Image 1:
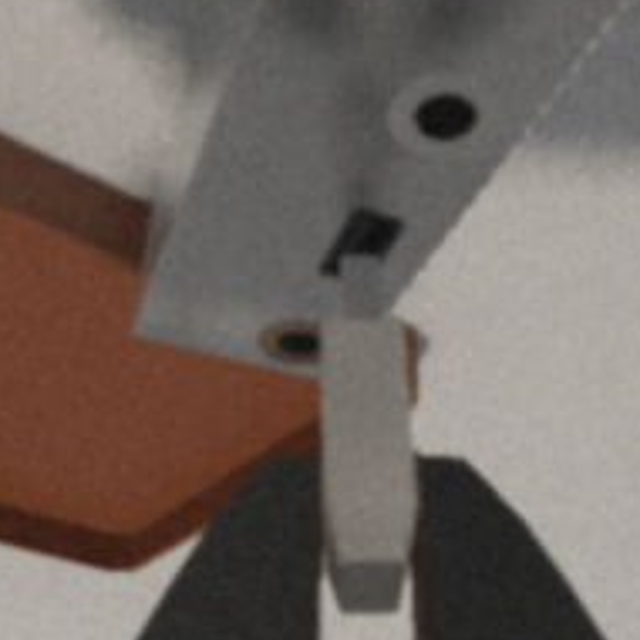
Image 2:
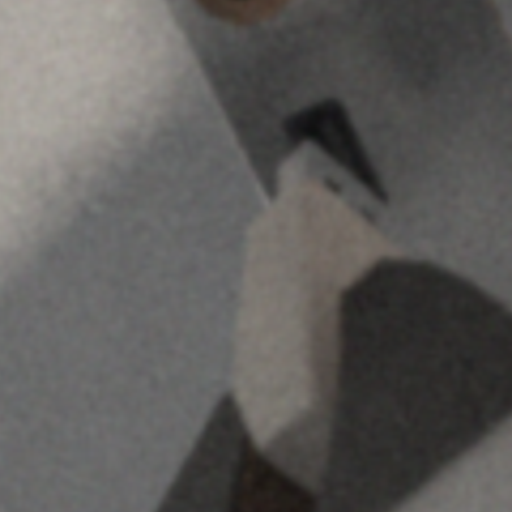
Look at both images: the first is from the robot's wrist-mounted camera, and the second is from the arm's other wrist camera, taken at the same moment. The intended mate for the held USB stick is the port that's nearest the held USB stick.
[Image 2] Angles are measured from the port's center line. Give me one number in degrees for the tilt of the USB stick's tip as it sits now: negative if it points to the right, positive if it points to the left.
+4°

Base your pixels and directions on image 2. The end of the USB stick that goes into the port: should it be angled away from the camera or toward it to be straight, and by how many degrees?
Away from the camera, 8°

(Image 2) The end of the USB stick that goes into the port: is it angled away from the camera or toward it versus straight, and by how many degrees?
Toward the camera, 8°

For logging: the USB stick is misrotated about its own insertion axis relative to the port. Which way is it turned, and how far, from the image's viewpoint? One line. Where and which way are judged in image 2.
counterclockwise 21 degrees

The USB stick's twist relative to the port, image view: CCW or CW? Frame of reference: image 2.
CCW

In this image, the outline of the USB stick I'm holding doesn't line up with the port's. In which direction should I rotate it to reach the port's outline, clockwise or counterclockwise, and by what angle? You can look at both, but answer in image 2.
Clockwise, 21°.
